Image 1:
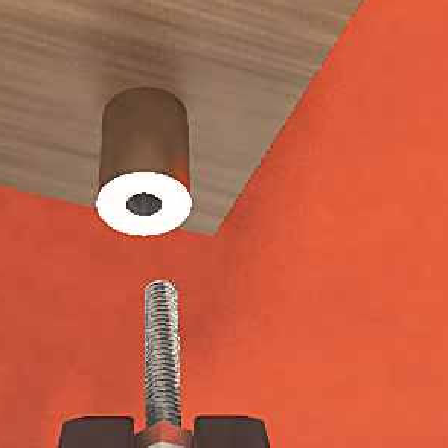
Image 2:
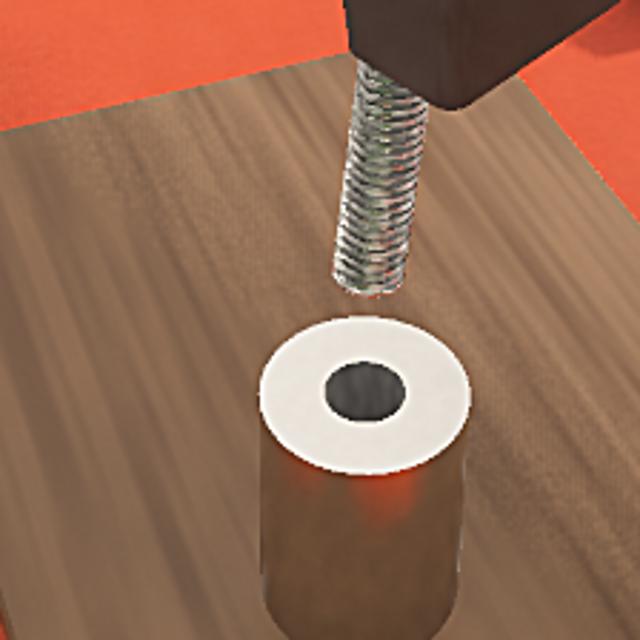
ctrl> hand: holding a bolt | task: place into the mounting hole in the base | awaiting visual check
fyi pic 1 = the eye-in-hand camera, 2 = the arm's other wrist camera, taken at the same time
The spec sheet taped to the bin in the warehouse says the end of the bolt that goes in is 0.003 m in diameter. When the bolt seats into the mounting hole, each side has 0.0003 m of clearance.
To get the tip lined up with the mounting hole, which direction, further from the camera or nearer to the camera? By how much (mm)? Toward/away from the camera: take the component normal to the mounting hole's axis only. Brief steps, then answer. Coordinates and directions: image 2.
Image 2: tip at (367, 275), mounting hole at (364, 391)
Image 1: tip at (161, 290), mounting hole at (144, 204)
Let g be the gap along the axis, d the offset away from image 2's camera, and s the offset to the right in image 2
s ≈ 0.0 mm
In image 2 it looks 4.5 mm out along the axis: 0.7 g + 0.71 d = 4.5
In image 1 it looks 7.7 mm out along the axis: 0.76 g - 0.45 d - 0.47 s = 7.7
Solving: g = 8.8 mm, d = -2.3 mm
Final answer: 2.3 mm further

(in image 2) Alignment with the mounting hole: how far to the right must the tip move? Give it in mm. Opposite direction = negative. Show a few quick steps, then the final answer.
Tip at (367, 275), mounting hole at (364, 391)
Gap along the axis ≈ 8.7 mm
Pushed straight in, it lands at (363, 431)
Its miss has a component of 0.4 px to the left
Scale that way ≈ 23.15 px/mm
Offset = 0.4 / 23.15 = 0.0 mm
Final answer: 0.0

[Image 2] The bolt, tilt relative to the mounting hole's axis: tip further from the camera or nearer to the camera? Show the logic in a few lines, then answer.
If it were straight, the bolt would be seen about 48° from end-on
It's seen about 52° from end-on
Its tail end leans 52 - 48 = 4° further from the camera, so its tip points nearer to the camera
Final answer: nearer

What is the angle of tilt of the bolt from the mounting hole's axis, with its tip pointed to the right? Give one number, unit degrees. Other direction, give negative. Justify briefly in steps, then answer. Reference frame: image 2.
Tip at (367, 275)
10 mm back along its center line: (396, 65)
If it were straight, that would be at (373, 74)
The difference has a component of 23.0 px to the right
At about 26.22 px/mm, that's 23.0 / 26.22 = 0.9 mm
Its tail end leans asin(0.9 / 10) = 5° that way, so its tip points to the left
Final answer: -5
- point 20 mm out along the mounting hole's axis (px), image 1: (141, 395)
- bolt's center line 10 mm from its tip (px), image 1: (162, 383)
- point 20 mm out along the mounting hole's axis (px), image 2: (375, 13)
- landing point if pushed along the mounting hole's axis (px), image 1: (160, 215)

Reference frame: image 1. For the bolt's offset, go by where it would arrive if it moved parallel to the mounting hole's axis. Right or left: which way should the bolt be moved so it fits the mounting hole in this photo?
left

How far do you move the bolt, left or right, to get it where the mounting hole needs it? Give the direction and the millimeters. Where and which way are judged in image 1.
1.6 mm left
